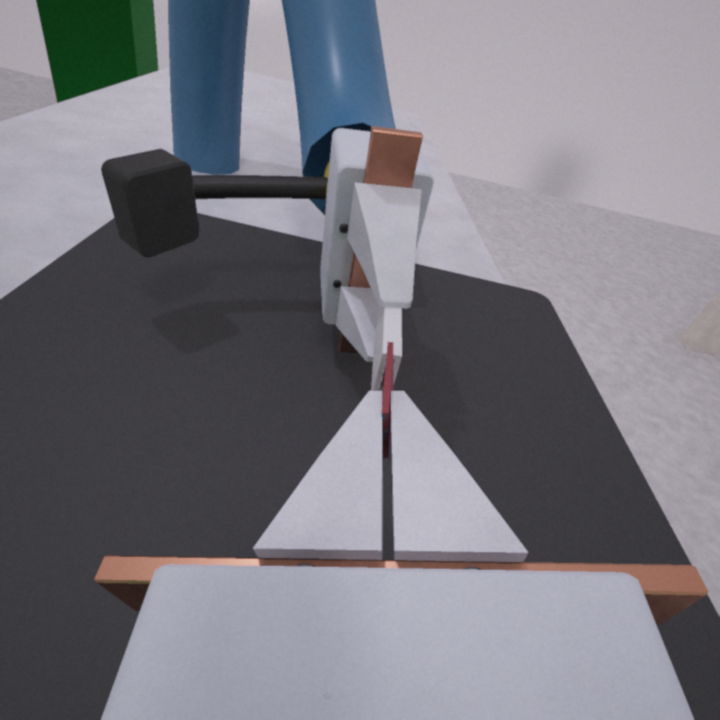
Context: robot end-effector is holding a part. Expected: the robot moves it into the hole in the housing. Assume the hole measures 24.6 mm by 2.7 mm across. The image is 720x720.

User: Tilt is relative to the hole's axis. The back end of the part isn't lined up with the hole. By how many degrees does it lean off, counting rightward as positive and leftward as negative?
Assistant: -2.0°
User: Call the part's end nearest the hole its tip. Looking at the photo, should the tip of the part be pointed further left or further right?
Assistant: It should be pointed further left.
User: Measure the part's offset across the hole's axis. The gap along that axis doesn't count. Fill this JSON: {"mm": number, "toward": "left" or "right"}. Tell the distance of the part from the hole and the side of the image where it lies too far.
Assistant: {"mm": 1.9, "toward": "right"}
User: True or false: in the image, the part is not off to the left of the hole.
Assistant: True
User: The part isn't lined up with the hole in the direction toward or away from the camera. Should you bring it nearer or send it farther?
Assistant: Farther
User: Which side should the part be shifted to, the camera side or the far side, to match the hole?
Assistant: The far side, 13.1 mm.
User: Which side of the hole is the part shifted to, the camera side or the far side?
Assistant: The camera side, 13.1 mm.
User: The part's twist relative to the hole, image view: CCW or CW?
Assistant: CCW
